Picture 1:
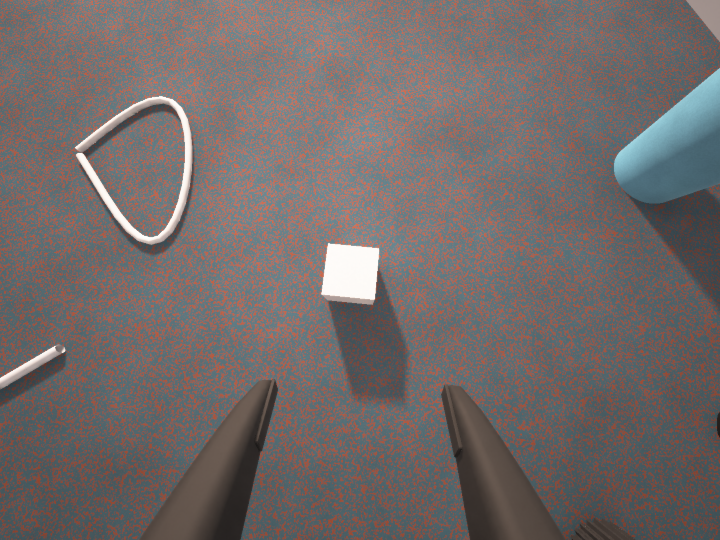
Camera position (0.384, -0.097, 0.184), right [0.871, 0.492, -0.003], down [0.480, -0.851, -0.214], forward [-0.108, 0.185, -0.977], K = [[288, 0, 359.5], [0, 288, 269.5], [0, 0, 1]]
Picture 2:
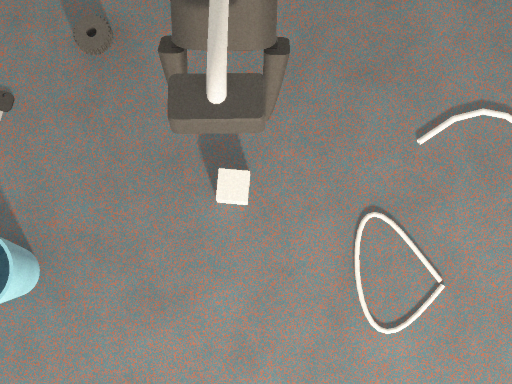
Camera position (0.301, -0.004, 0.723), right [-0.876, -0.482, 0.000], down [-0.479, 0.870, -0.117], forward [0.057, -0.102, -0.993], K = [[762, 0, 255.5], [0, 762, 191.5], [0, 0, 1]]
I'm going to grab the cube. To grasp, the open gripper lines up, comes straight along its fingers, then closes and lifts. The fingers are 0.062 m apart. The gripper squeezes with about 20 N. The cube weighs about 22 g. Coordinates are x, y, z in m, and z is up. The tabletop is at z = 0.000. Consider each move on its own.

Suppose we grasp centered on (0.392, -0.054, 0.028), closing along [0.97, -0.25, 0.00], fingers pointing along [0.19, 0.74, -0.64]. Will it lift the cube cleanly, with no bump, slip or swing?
No.

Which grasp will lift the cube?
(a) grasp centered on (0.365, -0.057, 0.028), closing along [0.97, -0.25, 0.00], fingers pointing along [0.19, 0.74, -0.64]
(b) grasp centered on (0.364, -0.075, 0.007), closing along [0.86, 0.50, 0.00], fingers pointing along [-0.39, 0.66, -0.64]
(b)

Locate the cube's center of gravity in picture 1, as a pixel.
(351, 276)

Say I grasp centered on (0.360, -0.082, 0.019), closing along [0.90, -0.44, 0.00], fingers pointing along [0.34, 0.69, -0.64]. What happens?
It slips out as the fingers close.

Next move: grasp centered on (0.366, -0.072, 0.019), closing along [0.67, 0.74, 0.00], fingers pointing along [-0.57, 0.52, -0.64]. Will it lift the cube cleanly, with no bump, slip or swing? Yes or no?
Yes

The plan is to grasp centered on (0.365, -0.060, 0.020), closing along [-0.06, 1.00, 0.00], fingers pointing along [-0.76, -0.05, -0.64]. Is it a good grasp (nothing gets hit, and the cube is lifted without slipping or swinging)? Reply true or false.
true

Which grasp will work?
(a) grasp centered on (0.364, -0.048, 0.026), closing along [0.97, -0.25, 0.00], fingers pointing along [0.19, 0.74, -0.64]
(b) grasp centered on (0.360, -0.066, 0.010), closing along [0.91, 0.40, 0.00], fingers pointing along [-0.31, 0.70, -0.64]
(b)

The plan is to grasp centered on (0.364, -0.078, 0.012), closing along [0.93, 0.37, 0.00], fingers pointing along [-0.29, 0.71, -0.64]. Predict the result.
It's held firmly, and lifts cleanly.

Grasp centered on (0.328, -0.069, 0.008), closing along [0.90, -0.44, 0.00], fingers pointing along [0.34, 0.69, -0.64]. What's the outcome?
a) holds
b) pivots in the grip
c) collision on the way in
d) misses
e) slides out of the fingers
c

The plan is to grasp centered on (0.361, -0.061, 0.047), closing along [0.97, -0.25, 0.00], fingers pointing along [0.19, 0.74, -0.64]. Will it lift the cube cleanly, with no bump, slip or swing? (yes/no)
no
